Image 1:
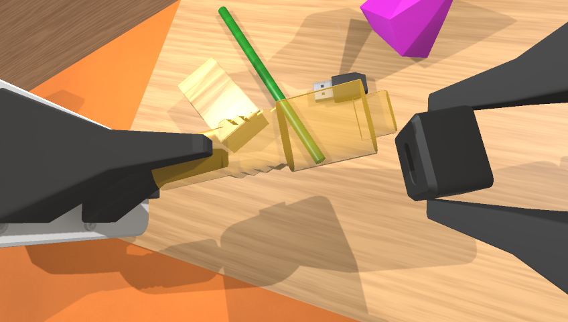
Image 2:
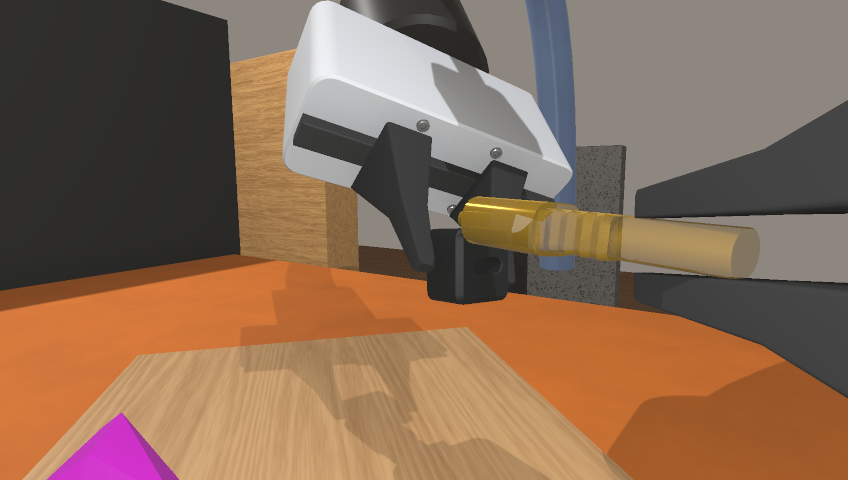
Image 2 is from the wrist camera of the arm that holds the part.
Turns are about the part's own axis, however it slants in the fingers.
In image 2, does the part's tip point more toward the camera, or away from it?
away
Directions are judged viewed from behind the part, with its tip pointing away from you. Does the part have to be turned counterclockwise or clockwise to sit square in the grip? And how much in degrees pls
0°
